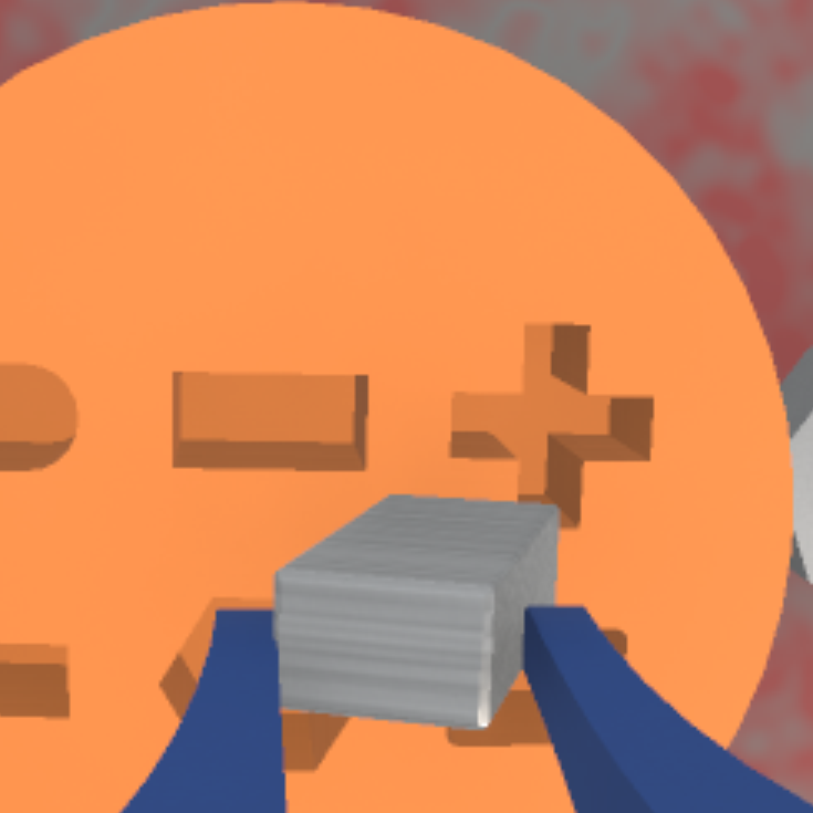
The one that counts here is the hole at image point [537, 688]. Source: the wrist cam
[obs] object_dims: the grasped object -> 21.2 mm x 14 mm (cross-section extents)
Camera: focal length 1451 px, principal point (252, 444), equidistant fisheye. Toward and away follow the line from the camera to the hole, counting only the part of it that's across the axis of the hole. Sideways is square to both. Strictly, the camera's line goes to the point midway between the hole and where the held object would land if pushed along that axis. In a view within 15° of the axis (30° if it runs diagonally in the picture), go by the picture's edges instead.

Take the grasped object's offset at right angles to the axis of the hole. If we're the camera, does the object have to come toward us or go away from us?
away from us
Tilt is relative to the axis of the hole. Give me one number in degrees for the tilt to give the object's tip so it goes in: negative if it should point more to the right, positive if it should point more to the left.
+17°
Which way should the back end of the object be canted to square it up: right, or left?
It should be canted right.
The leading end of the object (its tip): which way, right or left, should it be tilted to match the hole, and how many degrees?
Left, 17°
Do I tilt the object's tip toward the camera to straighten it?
Yes.
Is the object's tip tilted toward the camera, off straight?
No.
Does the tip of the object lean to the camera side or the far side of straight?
It leans to the far side, by 11°.
